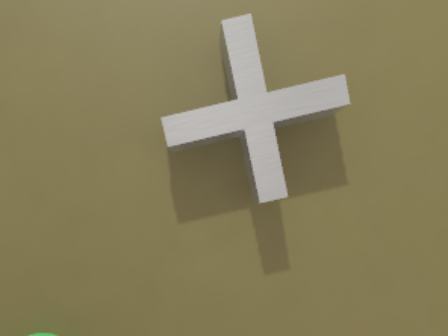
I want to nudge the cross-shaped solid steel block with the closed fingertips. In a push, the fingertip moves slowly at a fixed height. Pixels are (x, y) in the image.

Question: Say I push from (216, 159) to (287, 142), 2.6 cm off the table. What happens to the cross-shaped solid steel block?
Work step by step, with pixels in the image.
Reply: In the image, it goes mostly right.
The center of mass is at (252, 115).
The push's line passes below the center of mass.
Pushing right, below the center of mass, turns it counterclockwise.
Answer: It slides, and turns counterclockwise by about 25° (seen from above).
